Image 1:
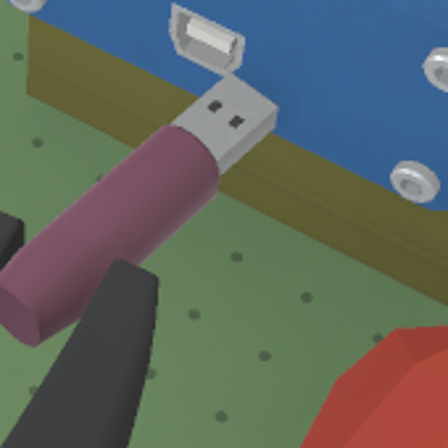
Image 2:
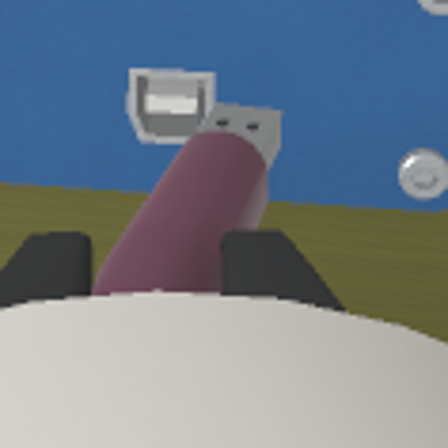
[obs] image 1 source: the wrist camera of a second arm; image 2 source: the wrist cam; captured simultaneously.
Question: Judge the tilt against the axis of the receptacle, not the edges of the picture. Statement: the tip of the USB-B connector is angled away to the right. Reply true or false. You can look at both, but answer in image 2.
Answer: true

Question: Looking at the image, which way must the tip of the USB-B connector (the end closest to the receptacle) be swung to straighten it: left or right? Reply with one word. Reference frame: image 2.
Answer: left

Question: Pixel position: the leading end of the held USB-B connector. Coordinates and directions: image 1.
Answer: (252, 105)

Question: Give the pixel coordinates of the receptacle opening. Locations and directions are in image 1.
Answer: (205, 43)

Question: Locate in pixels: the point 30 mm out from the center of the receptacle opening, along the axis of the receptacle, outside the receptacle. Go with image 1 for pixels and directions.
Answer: (89, 206)

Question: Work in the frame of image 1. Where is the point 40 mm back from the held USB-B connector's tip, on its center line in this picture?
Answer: (36, 295)

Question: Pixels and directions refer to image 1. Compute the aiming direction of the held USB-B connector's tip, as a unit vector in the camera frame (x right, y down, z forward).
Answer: [0.72, -0.58, 0.39]

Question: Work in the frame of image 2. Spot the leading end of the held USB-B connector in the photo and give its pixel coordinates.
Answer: (248, 133)

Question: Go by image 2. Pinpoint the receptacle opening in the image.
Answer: (170, 107)

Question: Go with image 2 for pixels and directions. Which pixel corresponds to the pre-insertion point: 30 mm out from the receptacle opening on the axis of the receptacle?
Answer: (147, 232)

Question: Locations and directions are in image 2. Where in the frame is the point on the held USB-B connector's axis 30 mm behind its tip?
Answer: (176, 261)

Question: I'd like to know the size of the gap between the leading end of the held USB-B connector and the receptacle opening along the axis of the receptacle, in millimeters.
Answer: 5.4 mm

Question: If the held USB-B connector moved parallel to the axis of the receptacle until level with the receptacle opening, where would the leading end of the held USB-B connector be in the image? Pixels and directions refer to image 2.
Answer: (249, 114)

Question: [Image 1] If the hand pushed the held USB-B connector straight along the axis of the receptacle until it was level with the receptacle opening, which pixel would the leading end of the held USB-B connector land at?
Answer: (272, 76)
